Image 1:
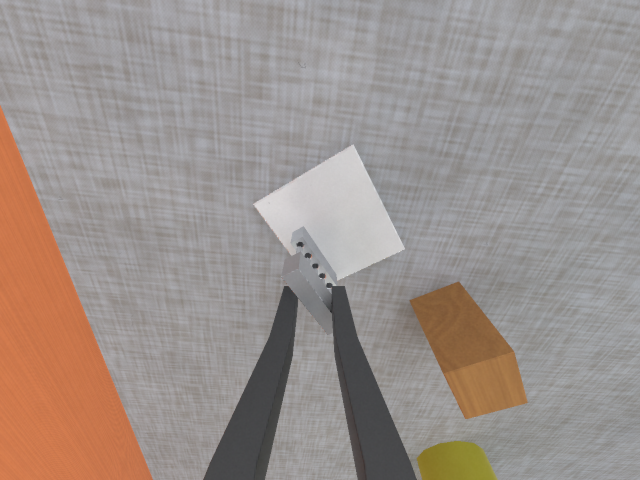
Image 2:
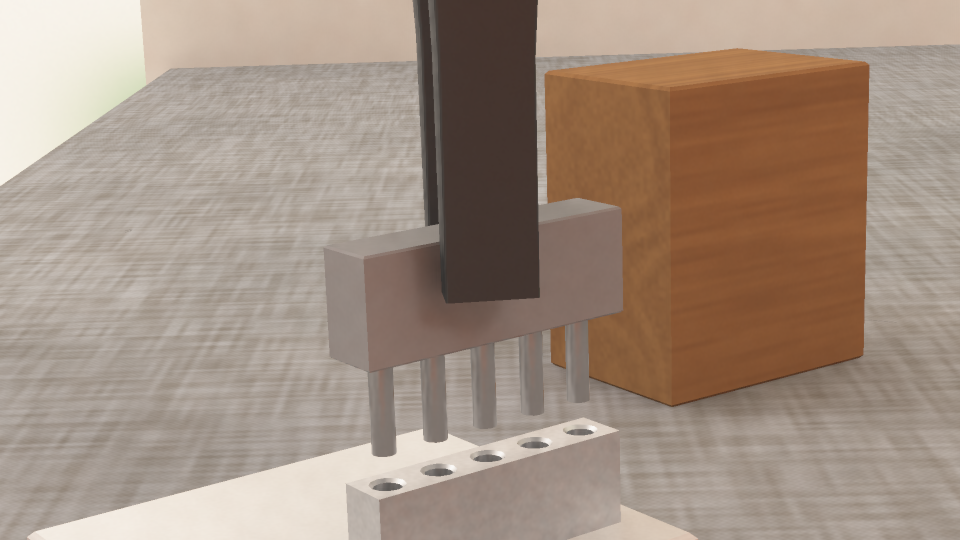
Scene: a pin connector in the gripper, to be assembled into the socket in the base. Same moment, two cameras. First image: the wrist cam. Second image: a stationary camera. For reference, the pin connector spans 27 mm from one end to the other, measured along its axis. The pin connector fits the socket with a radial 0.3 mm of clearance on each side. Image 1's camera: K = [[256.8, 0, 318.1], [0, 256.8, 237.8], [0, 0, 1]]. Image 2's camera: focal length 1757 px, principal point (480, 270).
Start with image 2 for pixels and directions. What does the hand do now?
It's lined up and straight, so slide it straight in.
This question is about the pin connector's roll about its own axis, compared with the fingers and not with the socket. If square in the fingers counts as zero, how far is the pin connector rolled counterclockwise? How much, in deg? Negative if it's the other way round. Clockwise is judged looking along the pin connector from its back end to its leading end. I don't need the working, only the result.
+30
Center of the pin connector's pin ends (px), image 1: (315, 270)
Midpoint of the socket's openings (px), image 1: (315, 266)
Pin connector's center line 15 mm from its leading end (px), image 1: (314, 288)
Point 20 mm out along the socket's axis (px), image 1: (315, 289)
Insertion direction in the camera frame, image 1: [0.00, -0.47, 0.88]
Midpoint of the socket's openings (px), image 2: (487, 456)
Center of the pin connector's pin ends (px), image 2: (485, 425)
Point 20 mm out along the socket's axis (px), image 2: (483, 310)
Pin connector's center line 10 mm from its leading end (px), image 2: (482, 352)
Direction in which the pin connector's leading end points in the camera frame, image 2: [0.03, 0.97, 0.24]
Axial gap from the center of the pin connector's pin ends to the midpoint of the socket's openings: 4.4 mm
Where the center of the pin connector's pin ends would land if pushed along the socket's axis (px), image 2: (486, 456)
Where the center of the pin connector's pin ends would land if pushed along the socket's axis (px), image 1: (315, 266)
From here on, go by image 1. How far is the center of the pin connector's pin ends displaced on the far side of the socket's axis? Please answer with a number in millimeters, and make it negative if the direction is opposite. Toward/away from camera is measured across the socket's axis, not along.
-0.2
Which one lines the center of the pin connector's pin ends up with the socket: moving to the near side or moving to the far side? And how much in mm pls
0.2 mm to the far side
